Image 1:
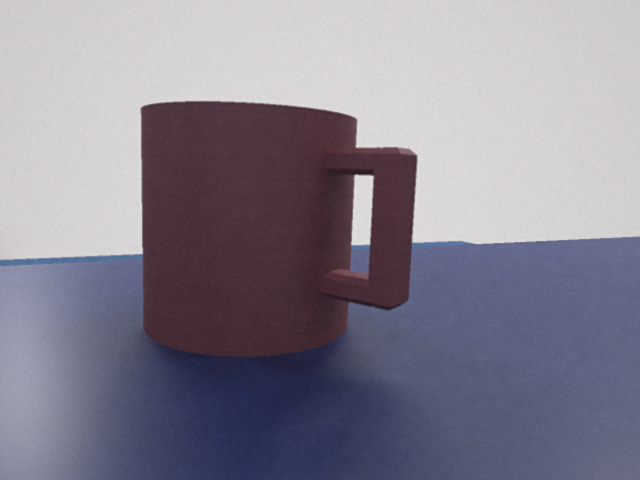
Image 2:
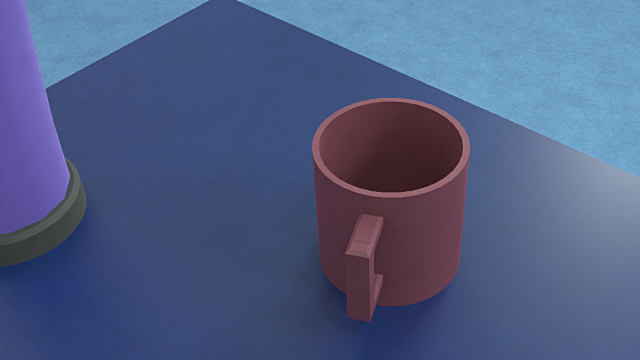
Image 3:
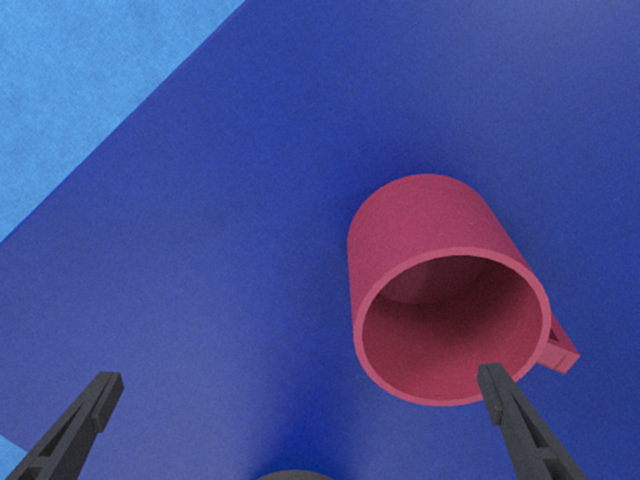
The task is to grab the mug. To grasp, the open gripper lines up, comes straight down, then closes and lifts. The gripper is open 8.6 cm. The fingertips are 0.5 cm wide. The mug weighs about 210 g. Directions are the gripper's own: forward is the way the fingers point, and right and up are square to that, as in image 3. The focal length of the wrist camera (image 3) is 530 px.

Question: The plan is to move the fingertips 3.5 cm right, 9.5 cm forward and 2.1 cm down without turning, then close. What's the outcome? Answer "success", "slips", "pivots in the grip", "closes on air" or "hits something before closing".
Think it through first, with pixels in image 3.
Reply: Open fingertips: (293, 261) and (500, 255)
Their height above the table: 6.9 cm
Way in: a finger hits the mug at (511, 265).
Answer: hits something before closing

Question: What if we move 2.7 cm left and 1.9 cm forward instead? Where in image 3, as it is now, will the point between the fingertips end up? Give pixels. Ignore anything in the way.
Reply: (202, 331)

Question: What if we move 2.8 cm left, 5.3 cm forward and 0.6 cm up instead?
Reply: (218, 252)

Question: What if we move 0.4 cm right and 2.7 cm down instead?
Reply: (320, 454)

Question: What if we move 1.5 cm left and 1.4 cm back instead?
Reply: (226, 420)
